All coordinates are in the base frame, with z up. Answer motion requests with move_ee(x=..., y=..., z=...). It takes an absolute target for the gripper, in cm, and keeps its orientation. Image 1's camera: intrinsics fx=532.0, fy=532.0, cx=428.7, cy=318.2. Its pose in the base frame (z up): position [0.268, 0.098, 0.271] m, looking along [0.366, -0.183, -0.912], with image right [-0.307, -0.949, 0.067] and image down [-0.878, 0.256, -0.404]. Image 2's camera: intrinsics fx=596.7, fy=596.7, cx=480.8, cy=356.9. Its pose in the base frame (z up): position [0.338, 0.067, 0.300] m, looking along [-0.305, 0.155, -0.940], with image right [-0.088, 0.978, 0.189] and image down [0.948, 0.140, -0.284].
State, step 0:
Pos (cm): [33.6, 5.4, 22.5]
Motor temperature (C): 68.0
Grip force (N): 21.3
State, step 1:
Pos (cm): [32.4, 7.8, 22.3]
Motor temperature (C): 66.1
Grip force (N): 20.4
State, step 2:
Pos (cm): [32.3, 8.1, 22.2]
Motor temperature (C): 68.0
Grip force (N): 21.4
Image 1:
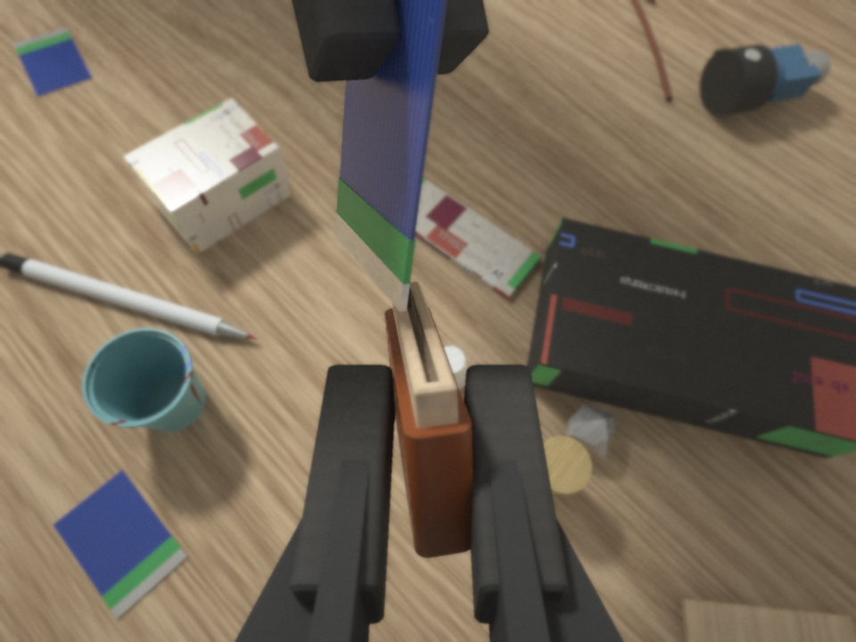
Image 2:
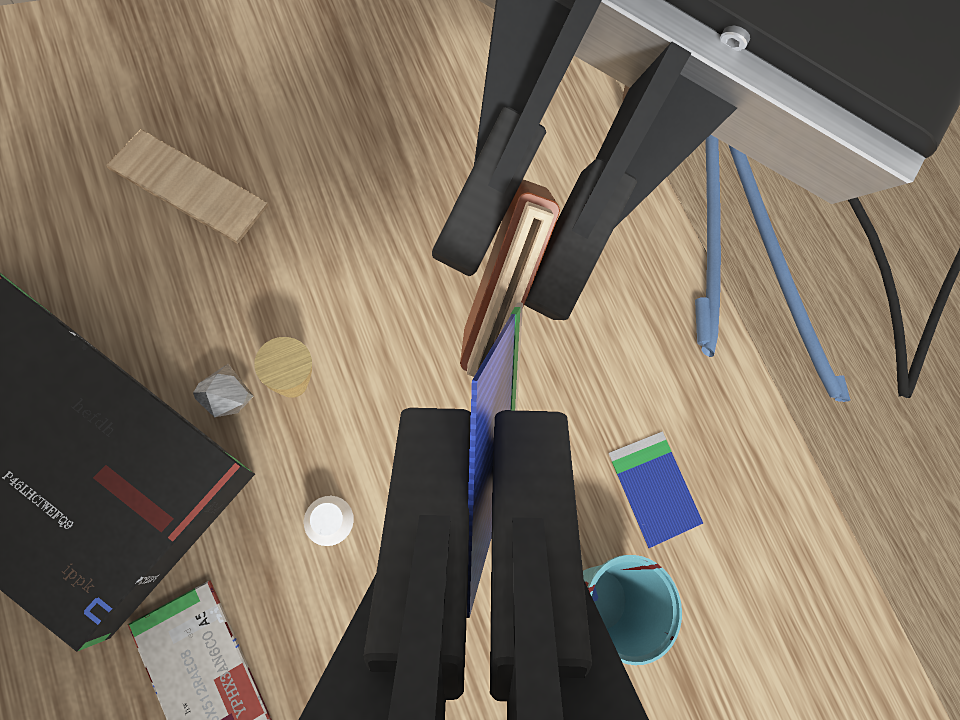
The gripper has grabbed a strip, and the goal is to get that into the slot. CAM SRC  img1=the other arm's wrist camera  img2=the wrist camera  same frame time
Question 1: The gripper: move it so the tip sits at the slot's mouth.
move_ee(x=30.9, y=7.7, z=22.7)

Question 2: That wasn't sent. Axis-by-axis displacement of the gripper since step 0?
[-1.3, 2.7, -0.3]
